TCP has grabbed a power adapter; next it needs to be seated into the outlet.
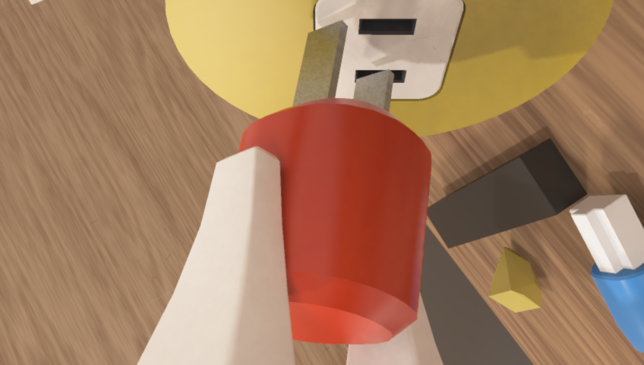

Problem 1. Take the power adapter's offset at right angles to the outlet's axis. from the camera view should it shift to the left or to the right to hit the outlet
to the right
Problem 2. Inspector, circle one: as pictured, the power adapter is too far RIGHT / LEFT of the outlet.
Left
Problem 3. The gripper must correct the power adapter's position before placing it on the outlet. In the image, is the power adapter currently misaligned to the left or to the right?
To the left
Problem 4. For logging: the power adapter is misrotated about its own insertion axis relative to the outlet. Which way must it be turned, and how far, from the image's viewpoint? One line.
clockwise 37 degrees
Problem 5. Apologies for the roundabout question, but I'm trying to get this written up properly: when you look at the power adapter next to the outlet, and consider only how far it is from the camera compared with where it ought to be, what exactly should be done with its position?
Move it farther from the camera
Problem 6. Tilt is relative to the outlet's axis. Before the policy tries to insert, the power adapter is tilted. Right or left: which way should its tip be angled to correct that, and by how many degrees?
Left, 9 degrees
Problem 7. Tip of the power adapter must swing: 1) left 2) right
1
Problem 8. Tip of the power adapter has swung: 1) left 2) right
2
